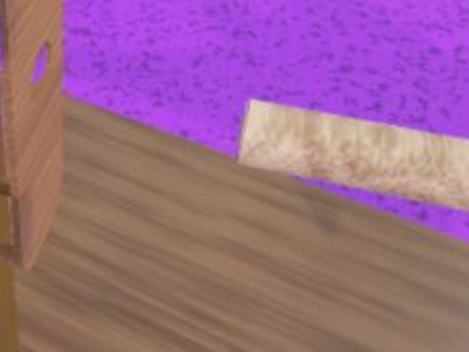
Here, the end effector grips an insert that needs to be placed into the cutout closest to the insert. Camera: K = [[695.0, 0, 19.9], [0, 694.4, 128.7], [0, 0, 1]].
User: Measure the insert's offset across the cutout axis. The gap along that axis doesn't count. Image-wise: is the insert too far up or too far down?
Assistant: Too far down
